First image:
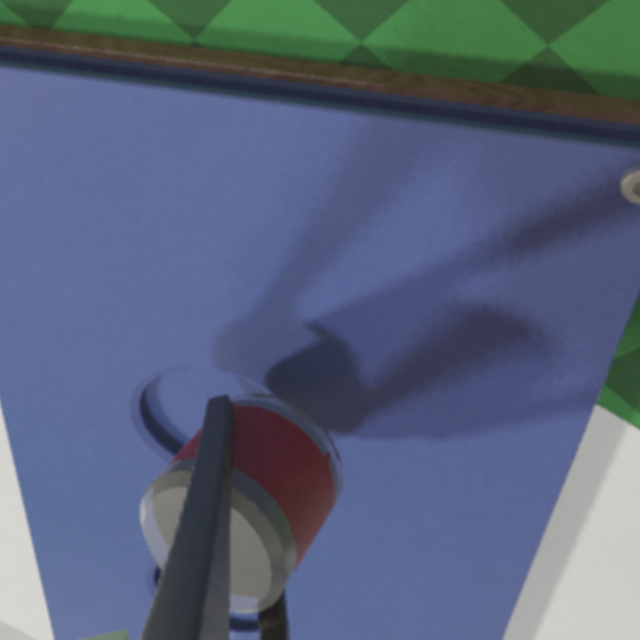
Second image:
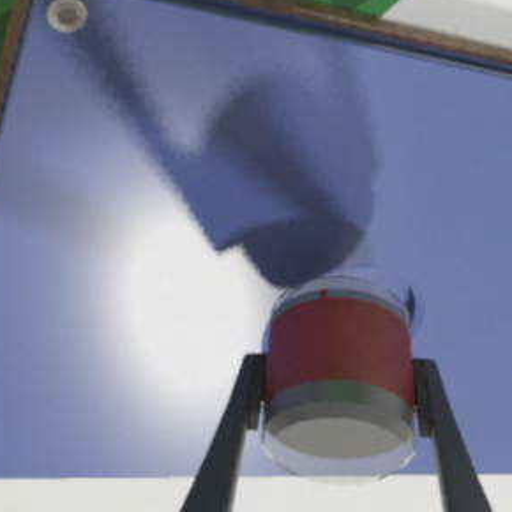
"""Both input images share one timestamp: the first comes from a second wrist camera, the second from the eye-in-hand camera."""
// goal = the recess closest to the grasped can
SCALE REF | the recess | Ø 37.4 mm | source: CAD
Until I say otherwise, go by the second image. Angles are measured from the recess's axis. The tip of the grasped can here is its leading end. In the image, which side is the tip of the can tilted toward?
Right
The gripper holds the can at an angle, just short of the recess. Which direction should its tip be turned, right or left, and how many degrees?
Left, 21 degrees
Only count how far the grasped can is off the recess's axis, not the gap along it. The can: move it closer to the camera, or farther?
Farther
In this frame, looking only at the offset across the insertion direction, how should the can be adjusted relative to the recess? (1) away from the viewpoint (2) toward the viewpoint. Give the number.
1
